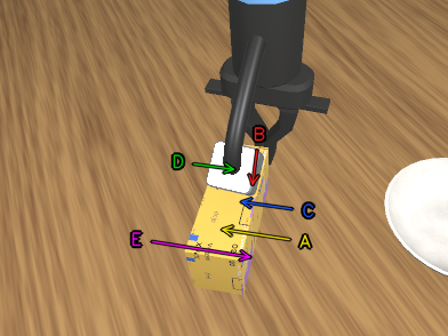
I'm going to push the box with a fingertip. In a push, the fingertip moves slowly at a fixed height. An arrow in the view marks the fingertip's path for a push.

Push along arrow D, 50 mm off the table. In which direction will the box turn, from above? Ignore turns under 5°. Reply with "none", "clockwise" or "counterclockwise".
clockwise
